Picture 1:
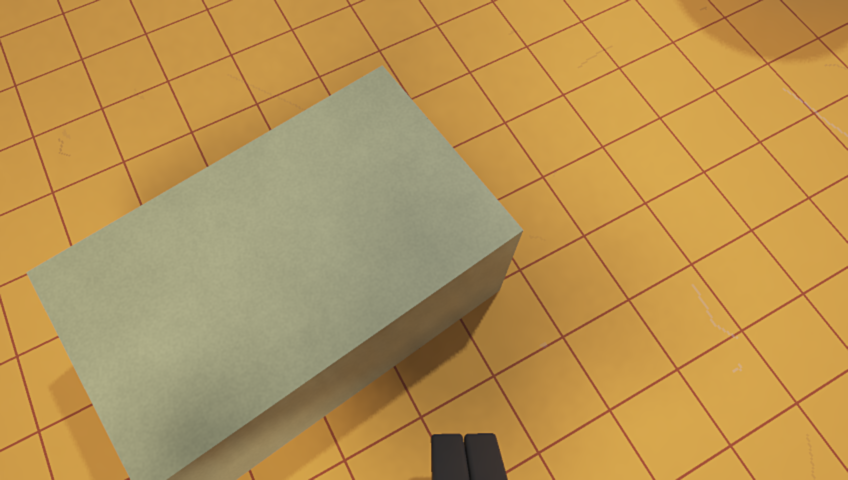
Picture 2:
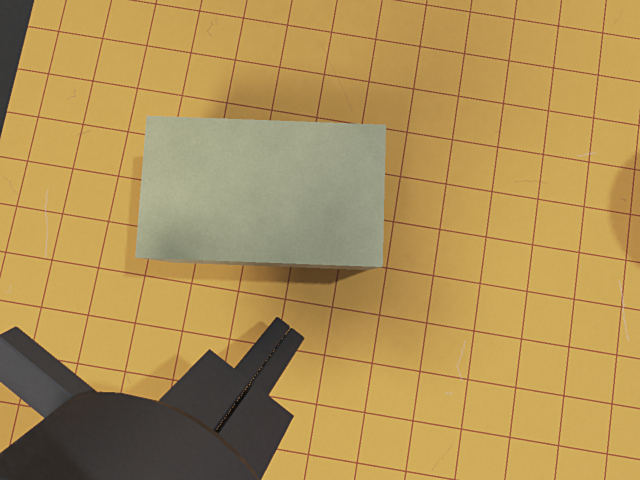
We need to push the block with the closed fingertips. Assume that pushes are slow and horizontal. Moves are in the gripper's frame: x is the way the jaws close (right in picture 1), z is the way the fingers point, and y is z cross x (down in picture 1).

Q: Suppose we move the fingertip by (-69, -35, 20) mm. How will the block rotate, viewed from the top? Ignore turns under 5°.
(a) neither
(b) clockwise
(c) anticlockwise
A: b
